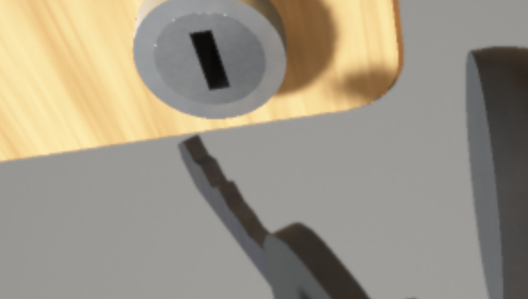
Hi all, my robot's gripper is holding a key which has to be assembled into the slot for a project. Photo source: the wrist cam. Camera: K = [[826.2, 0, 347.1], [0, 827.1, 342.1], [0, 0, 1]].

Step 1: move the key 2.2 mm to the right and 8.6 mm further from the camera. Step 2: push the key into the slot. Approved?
No. That move goes the wrong way. Swing the key's rear end 28° to the left and 9° further from the camera, pivoting on its leading end. Twist it 5° anticlockwise, as seen from its rear end. Move the key 2.2 mm to the right and 8.6 mm nearer to the camera. Then guide it straight in.
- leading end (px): [187, 148]
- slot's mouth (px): [210, 61]
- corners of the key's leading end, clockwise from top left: [177, 144], [192, 137], [196, 152], [181, 158]
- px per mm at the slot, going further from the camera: 6.3
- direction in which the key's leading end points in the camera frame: [-0.53, -0.69, 0.49]
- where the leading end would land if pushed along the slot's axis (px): [190, 109]
